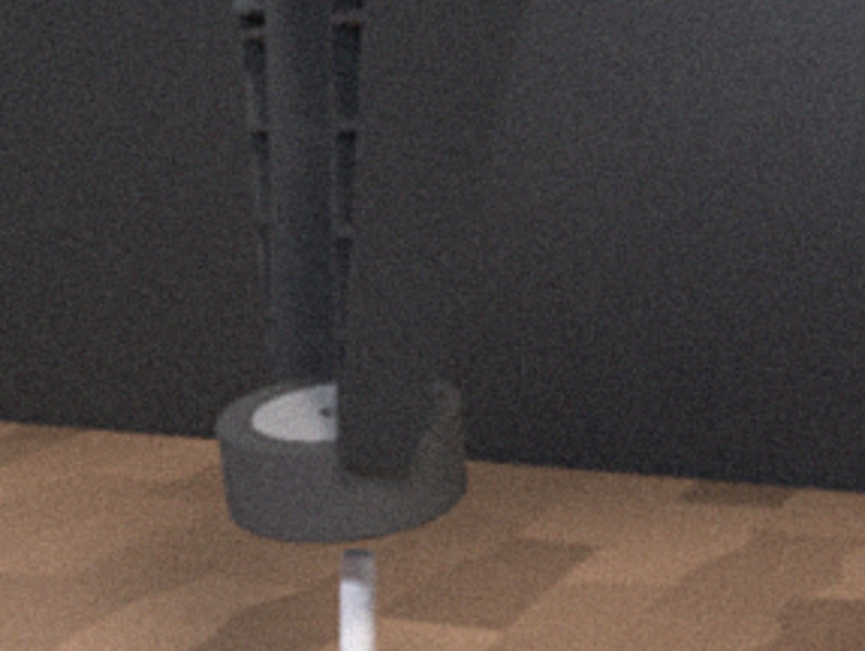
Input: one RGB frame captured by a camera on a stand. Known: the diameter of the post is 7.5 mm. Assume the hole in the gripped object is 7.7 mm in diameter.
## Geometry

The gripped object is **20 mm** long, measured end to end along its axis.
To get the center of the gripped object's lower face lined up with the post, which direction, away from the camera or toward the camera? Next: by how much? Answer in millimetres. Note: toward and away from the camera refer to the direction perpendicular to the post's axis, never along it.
Can't tell exactly from this view: probably between 10.0 mm toward and 3.0 mm away. A closer look or another angle would help.
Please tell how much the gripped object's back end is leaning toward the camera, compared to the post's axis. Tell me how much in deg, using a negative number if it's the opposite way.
+8.7
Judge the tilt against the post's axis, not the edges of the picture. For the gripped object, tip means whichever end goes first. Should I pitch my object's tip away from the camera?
No.
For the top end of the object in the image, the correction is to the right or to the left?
right
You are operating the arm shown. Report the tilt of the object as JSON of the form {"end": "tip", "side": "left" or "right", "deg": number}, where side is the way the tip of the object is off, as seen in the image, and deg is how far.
{"end": "tip", "side": "right", "deg": 6.2}
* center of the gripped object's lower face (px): (347, 499)
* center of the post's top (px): (358, 552)
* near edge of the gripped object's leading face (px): (348, 543)
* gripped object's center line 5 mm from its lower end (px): (344, 477)
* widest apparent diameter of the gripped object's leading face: 241 px
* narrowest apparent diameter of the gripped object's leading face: 85 px
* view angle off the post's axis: 76.7°
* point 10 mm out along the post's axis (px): (358, 506)
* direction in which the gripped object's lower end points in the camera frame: [0.13, 0.90, 0.41]
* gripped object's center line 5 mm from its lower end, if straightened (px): (347, 476)
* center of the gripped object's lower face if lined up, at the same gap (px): (358, 501)
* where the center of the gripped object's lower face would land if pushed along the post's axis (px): (346, 549)
